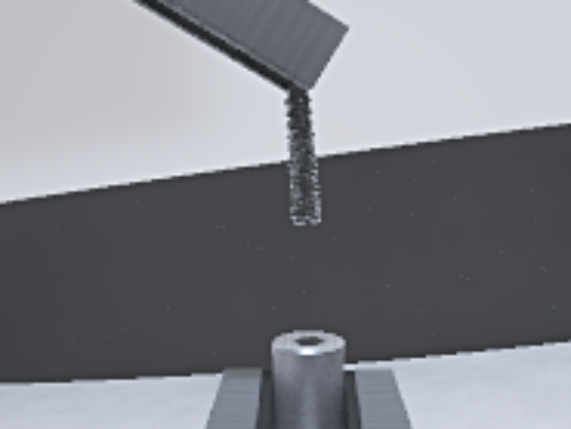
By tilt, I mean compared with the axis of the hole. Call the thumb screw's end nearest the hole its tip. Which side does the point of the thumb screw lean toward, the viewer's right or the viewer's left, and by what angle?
The viewer's right, 4°
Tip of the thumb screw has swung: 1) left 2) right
2
